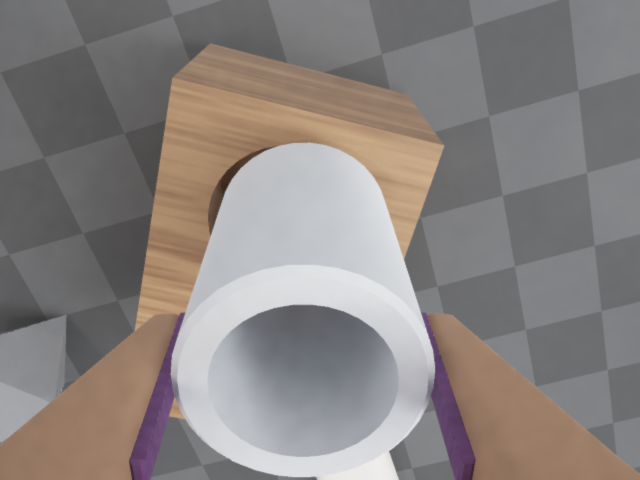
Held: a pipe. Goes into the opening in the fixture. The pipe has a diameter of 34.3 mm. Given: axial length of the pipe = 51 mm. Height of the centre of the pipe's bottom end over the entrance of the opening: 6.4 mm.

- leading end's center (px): (303, 223)
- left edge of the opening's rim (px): (208, 219)
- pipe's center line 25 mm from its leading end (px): (303, 284)
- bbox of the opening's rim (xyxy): [208, 145, 367, 291]
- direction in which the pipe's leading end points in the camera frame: [-0.02, -0.44, 0.90]
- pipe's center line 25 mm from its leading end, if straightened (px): (303, 283)
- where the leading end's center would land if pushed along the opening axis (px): (303, 211)
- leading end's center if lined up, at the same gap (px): (287, 235)
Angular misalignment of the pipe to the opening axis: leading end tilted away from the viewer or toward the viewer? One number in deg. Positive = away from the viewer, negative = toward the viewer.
0
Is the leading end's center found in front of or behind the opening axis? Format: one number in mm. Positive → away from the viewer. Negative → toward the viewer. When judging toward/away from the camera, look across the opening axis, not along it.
-2.8
